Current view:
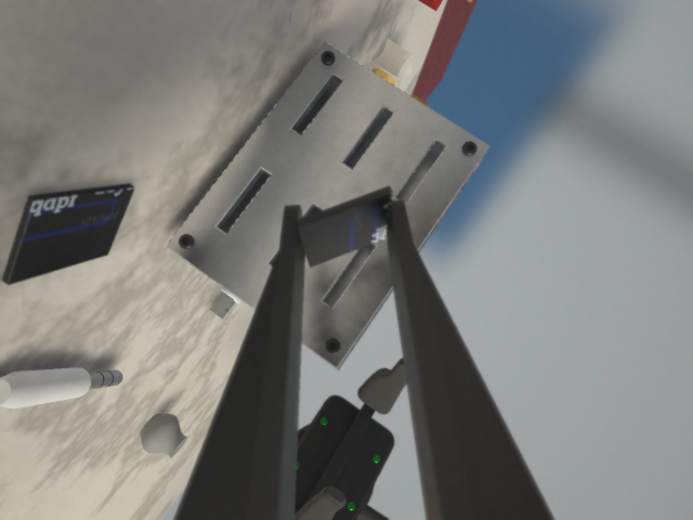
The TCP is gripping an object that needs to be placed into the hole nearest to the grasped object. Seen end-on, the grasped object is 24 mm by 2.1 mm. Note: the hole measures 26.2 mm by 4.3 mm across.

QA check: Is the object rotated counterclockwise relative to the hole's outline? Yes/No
No
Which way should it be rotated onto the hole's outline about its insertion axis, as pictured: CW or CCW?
CCW
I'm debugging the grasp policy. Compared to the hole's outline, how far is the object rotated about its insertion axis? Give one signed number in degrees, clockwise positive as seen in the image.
33°
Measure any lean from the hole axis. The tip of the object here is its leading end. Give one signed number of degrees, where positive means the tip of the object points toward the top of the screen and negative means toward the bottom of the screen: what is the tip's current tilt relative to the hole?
-8
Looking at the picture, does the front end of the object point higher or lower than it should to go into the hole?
lower
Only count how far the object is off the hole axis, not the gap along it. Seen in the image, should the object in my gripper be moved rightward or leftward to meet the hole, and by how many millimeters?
Rightward, 0.9 mm
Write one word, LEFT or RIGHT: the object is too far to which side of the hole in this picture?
LEFT
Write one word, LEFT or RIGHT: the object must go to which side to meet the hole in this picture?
RIGHT
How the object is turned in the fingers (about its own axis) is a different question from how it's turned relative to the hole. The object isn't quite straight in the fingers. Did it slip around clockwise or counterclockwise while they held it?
It slipped around counterclockwise, 19 degrees.
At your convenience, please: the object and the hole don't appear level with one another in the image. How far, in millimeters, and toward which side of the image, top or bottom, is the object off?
Toward the top, 3.7 mm
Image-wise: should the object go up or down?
Down
